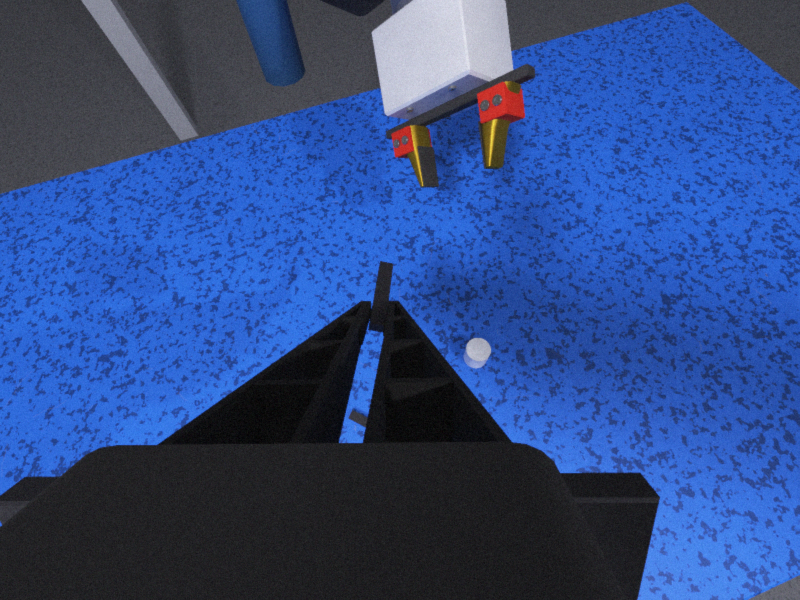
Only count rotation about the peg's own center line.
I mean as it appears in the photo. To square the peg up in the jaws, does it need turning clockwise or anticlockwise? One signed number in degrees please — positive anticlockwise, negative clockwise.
13
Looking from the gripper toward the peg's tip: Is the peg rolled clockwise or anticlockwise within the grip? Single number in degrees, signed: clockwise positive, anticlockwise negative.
13
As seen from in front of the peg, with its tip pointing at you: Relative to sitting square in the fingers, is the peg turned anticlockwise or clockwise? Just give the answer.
anticlockwise
